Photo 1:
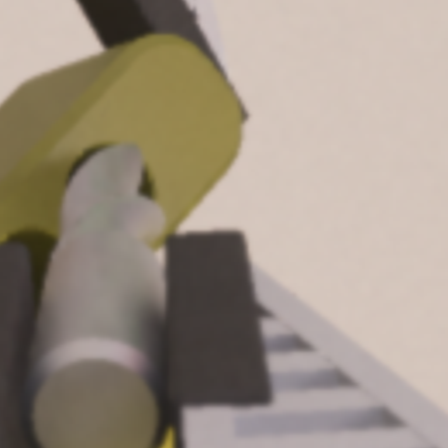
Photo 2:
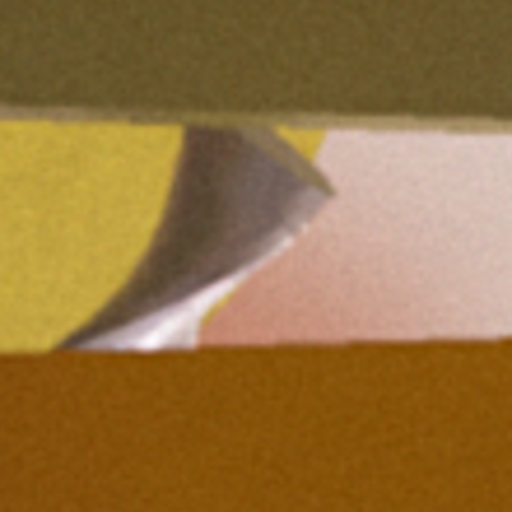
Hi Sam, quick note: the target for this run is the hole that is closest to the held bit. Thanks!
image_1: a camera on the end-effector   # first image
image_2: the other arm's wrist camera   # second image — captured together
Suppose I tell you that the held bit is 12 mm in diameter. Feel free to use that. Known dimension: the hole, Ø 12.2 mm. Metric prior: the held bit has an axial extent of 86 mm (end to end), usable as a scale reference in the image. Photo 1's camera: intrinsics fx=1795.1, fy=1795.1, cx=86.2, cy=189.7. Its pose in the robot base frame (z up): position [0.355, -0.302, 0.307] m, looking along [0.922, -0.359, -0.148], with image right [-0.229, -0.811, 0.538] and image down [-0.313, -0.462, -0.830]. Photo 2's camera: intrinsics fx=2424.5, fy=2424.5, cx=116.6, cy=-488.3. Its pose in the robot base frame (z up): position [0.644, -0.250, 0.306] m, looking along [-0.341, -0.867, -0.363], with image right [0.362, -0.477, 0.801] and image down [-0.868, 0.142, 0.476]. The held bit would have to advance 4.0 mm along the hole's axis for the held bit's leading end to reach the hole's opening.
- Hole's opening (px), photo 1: (111, 192)
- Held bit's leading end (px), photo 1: (115, 186)
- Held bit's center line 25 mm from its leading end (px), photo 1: (111, 233)
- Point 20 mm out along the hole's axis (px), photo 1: (190, 176)
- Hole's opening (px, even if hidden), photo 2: (279, 71)
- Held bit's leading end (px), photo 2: (265, 137)
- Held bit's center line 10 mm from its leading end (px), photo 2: (184, 264)
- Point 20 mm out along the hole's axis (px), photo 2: (287, 362)
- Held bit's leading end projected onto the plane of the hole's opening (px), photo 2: (263, 78)
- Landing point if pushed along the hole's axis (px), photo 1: (100, 189)
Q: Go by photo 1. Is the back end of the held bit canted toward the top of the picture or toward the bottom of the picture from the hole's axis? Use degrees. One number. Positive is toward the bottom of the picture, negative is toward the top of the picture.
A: +12
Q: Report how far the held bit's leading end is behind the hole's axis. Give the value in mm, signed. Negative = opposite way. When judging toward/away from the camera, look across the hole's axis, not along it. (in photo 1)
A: -1
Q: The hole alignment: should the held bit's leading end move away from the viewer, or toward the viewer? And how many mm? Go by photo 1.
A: 1 mm away
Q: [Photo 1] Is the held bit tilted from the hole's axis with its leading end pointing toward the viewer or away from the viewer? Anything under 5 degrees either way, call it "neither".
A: Away
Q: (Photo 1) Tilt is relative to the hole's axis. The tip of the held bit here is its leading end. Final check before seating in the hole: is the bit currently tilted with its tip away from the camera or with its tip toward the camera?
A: It is tilted with its tip 32° away from the camera.
